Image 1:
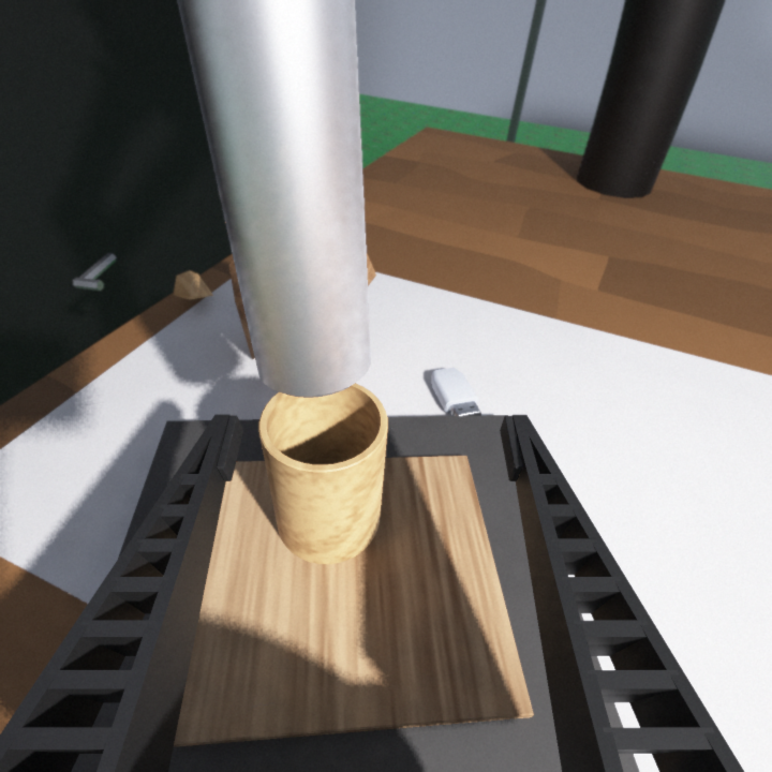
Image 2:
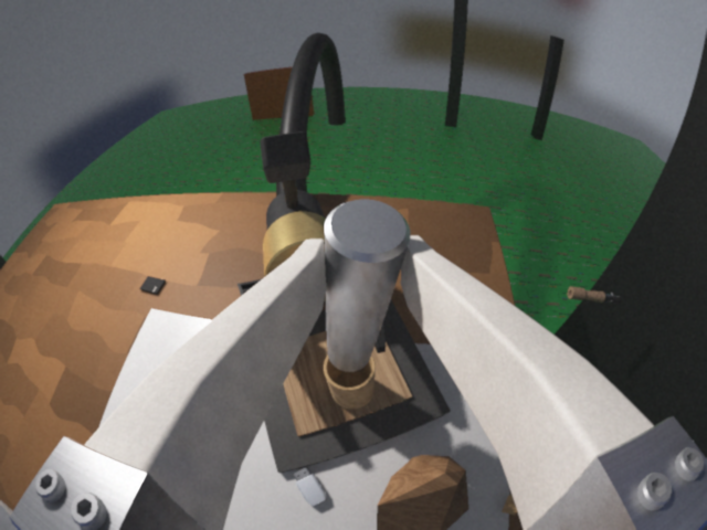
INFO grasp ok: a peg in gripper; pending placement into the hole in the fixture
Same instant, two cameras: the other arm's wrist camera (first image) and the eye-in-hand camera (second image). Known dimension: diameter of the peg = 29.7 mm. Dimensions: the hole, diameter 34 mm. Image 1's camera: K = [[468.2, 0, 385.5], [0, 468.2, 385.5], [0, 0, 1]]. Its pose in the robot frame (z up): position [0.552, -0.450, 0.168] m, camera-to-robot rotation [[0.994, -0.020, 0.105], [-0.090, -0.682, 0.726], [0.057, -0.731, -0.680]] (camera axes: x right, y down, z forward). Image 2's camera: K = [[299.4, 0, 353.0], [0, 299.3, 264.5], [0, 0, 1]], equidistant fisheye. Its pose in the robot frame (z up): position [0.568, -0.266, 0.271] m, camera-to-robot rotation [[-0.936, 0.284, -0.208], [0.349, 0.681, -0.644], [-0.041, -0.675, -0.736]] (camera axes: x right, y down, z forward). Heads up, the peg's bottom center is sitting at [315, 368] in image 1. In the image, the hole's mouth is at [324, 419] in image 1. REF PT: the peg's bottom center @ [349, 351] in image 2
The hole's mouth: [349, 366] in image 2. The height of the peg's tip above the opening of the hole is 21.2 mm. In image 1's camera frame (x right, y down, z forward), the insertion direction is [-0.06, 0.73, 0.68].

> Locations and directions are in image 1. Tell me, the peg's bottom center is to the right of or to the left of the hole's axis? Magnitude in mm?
1.6 mm left

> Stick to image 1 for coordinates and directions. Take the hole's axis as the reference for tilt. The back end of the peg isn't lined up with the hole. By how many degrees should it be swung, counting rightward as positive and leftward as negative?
+3°

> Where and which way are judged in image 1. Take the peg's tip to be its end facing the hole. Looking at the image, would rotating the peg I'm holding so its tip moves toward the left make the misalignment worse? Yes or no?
No

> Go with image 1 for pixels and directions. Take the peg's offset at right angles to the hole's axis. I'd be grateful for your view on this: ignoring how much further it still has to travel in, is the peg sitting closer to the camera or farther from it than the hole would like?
closer

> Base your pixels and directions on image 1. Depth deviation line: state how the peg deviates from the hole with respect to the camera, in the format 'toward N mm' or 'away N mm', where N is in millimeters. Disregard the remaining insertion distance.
toward 1.1 mm

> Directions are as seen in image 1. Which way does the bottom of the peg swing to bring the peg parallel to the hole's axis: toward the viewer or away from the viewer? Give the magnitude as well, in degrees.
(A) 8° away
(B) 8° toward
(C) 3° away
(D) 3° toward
A

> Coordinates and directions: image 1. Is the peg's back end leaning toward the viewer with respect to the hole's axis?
no
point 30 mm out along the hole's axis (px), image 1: [320, 339]
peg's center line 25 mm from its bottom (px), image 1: [304, 280]
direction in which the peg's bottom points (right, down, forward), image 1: [0.02, 0.81, 0.58]
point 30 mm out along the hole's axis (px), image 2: [346, 348]
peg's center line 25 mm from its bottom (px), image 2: [351, 337]
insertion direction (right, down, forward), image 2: [0.04, 0.68, 0.74]
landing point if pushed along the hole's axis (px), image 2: [350, 364]
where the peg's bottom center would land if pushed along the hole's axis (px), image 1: [319, 422]

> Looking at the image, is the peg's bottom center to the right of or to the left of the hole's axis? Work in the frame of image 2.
right

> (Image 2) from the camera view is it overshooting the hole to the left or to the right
to the right
